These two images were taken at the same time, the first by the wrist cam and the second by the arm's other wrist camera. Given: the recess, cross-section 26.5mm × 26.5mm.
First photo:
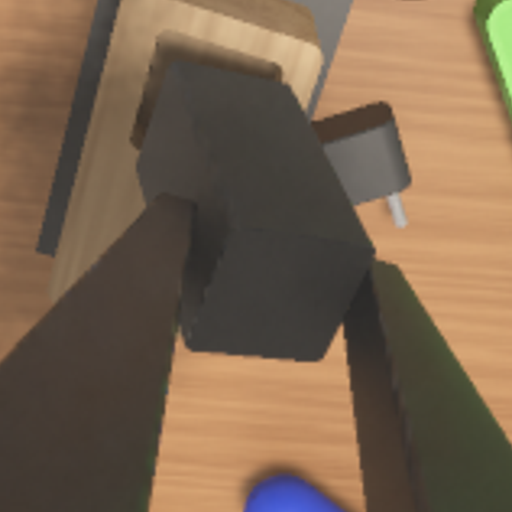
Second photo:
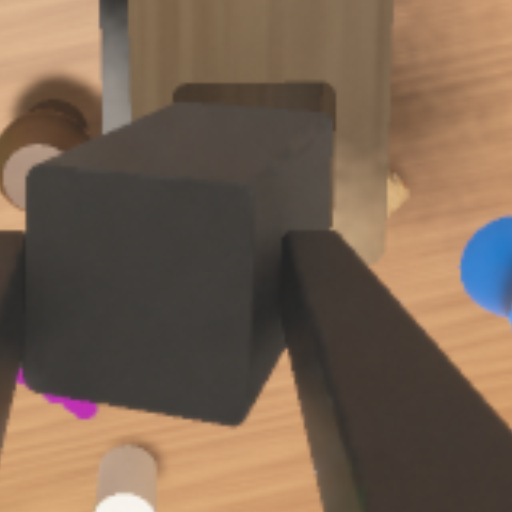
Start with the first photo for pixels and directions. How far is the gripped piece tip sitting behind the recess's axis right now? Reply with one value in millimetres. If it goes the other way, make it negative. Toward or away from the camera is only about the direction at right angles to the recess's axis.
0.2
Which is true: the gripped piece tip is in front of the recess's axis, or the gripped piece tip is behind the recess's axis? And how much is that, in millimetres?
Behind, 0.2 mm
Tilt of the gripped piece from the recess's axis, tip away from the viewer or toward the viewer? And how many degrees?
Toward, 12 deg
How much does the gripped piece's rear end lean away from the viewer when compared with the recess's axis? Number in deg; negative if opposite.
12
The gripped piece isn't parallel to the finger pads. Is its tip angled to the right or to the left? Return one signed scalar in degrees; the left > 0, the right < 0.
18
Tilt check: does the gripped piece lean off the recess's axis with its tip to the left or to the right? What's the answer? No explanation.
Left
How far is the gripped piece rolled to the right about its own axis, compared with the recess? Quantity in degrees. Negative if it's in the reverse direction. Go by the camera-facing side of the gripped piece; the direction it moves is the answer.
1
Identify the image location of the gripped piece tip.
x=213, y=128
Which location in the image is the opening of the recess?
x=205, y=107
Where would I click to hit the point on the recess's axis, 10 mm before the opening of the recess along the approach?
x=203, y=122
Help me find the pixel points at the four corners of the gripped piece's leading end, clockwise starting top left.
x=170, y=57, x=294, y=84, x=251, y=191, x=132, y=171
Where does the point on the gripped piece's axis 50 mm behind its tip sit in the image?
x=277, y=291
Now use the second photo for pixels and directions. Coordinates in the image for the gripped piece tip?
x=246, y=189
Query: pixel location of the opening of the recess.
x=253, y=160
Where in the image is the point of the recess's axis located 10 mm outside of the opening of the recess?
x=258, y=183
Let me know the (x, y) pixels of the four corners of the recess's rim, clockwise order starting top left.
x=172, y=83, x=336, y=81, x=333, y=234, x=174, y=235
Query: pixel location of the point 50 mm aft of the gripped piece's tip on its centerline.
x=139, y=287
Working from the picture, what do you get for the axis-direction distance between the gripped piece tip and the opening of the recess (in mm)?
12.4 mm
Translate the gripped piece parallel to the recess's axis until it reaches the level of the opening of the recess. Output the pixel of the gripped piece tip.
x=241, y=161
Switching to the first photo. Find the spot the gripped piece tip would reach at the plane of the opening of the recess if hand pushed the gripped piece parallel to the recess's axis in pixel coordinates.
x=215, y=109
